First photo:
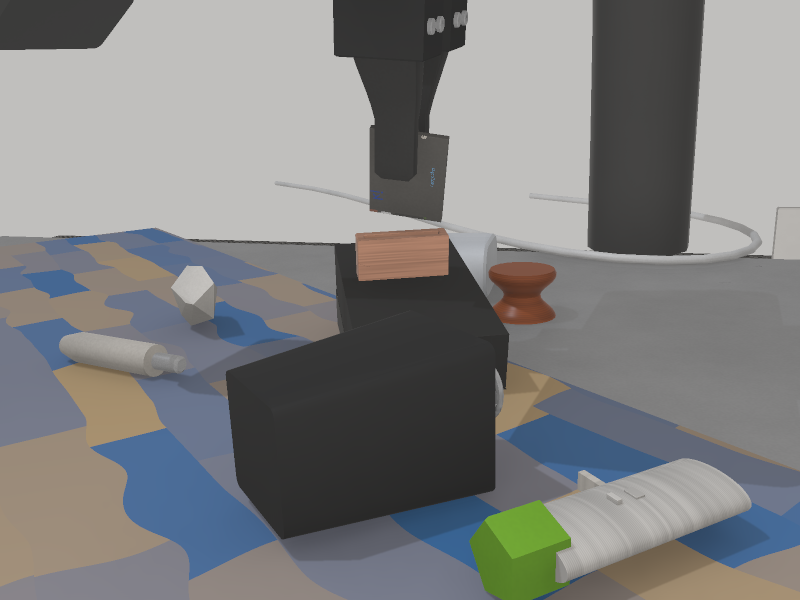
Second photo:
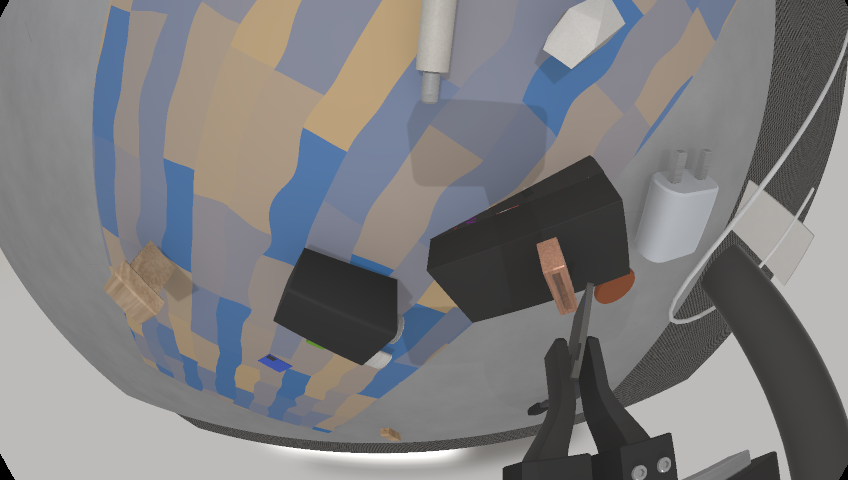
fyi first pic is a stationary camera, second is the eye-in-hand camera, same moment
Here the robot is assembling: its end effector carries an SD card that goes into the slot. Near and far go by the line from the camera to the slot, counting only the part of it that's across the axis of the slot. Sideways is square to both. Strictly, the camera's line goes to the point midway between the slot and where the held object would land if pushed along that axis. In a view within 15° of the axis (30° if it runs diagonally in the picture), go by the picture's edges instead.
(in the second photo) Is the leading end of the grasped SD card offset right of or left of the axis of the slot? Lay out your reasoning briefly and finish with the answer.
Leading end at (583, 301), slot at (563, 293)
Gap along the axis ≈ 4.2 mm
Pushed straight in, it lands at (580, 291)
Its miss has a component of 17.5 px right
Scale that way ≈ 2.7 px/mm
Offset = 17.5 / 2.7 = 6.5 mm
=> right
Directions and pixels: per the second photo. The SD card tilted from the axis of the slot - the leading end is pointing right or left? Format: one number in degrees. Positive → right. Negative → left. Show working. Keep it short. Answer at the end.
Leading end at (583, 301)
20 mm back along its center line: (574, 353)
If it were straight, that would be at (595, 351)
The difference has a component of 21.6 px left
At about 3.06 px/mm, that's 21.6 / 3.06 = 7.1 mm
Its rear end leans asin(7.1 / 20) = 21° that way, so its leading end points right
=> 21
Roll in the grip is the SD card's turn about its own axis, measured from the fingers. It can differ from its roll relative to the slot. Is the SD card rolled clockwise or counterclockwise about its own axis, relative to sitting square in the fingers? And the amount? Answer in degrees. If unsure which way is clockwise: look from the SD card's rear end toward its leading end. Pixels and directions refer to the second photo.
counterclockwise, 9°
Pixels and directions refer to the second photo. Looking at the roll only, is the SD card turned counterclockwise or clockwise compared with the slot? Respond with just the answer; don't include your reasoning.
clockwise
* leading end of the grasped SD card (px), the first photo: (405, 215)
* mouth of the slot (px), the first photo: (401, 234)
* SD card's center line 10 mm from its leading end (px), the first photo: (406, 190)
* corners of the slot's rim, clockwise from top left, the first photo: (363, 235), (438, 230), (439, 233), (364, 238)
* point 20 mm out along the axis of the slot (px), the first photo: (401, 174)
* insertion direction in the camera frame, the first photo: [0.01, 0.90, 0.43]
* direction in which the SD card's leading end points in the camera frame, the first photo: [-0.03, 0.69, 0.72]
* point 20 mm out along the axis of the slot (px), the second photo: (573, 342)
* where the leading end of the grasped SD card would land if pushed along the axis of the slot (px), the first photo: (405, 227)
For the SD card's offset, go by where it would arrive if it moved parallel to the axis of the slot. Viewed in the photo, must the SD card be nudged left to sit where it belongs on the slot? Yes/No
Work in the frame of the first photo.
Yes
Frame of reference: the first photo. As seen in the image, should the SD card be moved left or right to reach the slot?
Left
